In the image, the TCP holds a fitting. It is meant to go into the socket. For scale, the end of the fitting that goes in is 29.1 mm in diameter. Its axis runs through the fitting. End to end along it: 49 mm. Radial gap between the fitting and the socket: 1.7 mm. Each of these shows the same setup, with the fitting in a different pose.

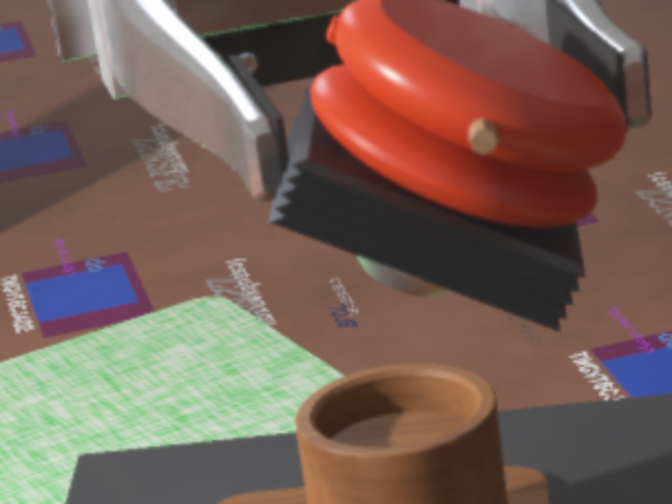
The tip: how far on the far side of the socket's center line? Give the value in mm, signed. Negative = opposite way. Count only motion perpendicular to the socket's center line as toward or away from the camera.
-4
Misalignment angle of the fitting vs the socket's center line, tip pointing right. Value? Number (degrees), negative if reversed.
-28
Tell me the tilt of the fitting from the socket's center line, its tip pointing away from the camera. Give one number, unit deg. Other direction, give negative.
-1

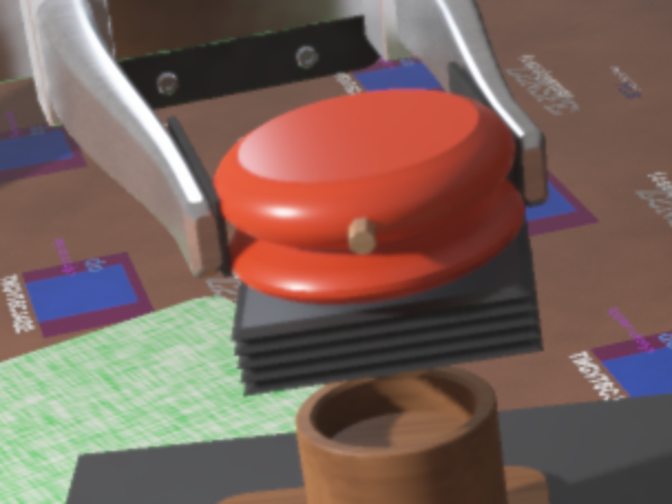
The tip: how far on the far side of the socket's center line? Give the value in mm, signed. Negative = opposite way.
1
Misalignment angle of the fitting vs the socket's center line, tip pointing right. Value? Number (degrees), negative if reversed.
3
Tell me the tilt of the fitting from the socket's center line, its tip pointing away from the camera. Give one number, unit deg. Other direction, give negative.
0

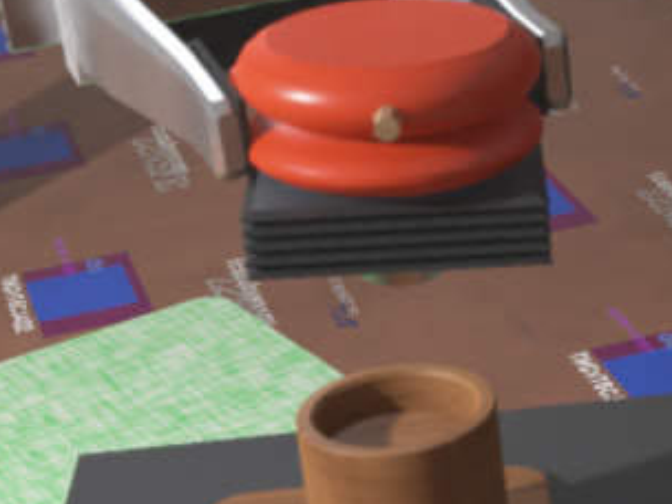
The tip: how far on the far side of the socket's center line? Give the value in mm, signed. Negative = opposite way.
6
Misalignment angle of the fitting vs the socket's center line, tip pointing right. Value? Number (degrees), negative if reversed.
-3
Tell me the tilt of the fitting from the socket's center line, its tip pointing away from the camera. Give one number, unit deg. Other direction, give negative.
-1

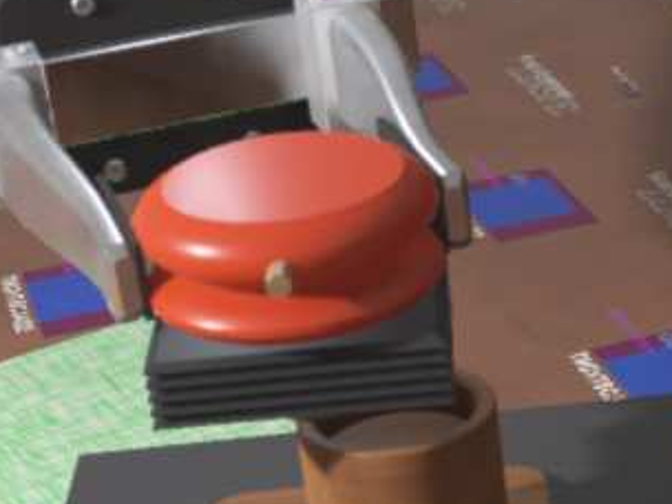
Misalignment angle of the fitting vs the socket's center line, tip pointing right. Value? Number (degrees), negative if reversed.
-1
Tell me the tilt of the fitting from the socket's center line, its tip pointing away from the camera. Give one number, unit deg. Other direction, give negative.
0

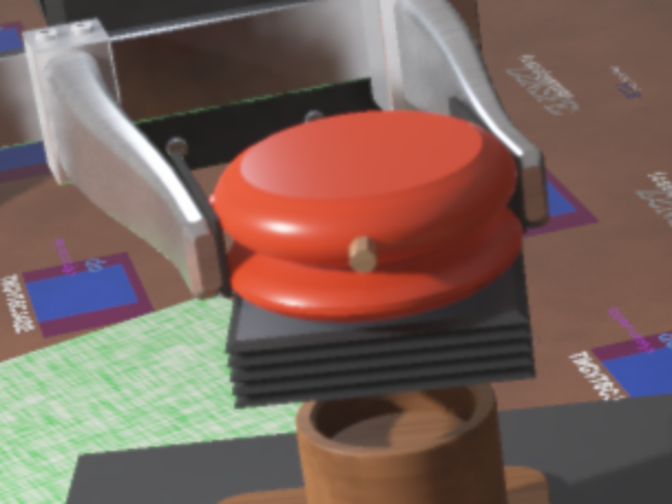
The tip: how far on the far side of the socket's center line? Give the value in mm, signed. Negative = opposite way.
0
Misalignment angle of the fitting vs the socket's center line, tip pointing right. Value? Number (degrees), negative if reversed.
0
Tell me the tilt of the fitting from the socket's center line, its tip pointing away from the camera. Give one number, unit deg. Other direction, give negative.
0

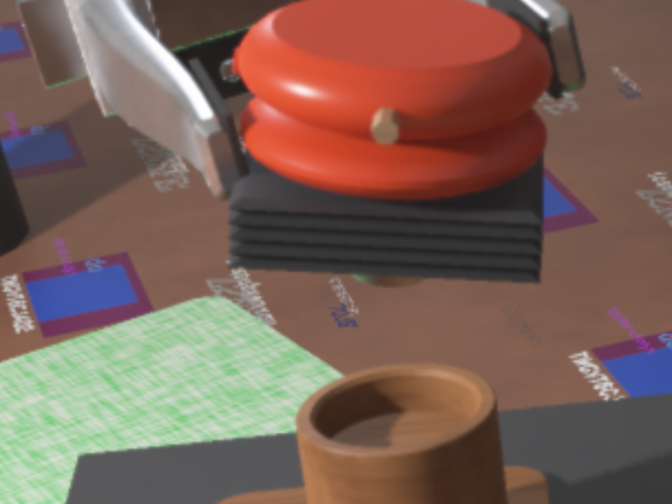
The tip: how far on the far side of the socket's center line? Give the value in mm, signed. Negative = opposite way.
-2
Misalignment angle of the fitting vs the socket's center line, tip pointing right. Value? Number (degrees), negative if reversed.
-8

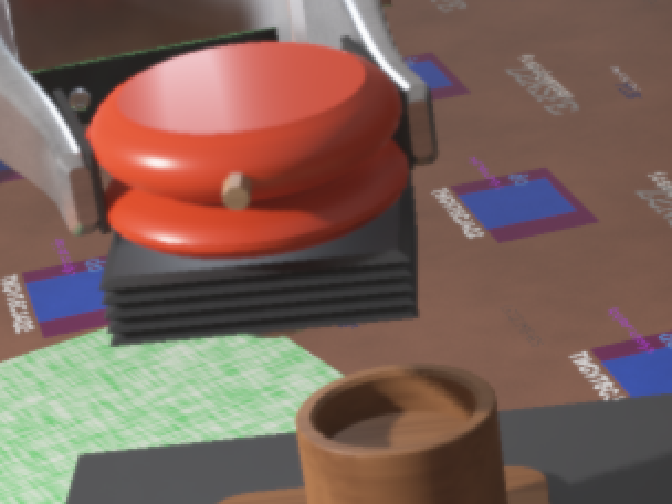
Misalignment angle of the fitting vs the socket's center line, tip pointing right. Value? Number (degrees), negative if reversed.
0
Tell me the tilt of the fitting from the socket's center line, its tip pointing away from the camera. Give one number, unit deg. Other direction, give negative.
2

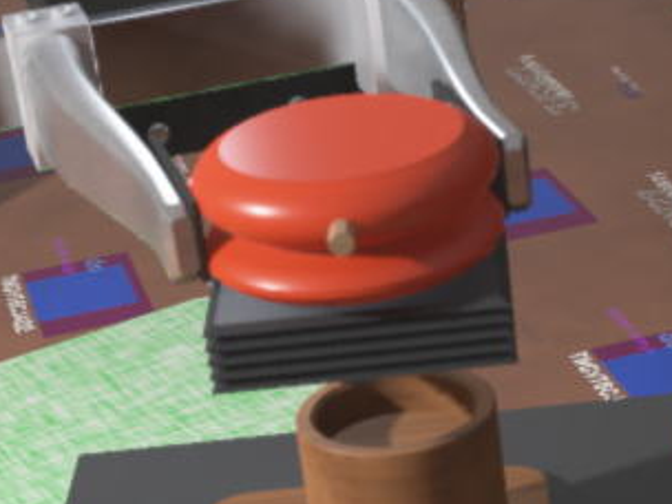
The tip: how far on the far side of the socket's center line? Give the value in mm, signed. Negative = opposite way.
-4
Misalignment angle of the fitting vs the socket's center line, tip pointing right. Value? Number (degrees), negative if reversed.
0
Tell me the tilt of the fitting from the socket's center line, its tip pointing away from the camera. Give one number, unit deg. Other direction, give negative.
0
